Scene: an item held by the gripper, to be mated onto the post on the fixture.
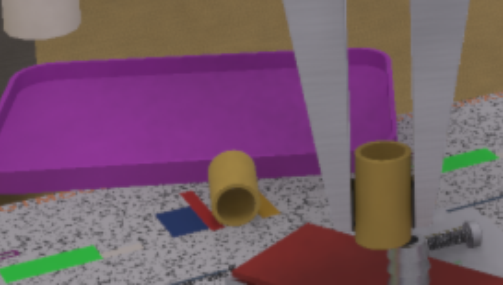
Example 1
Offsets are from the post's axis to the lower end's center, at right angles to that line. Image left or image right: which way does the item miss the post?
Image left
